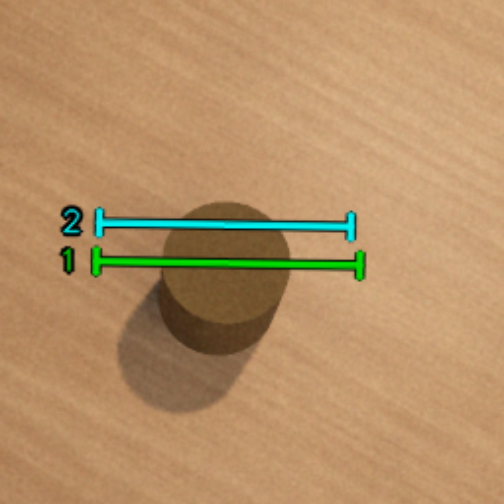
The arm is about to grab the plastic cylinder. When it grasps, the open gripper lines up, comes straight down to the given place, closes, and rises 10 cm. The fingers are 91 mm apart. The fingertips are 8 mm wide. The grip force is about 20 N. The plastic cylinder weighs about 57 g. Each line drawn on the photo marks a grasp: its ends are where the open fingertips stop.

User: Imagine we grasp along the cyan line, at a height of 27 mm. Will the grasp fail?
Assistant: Yes.
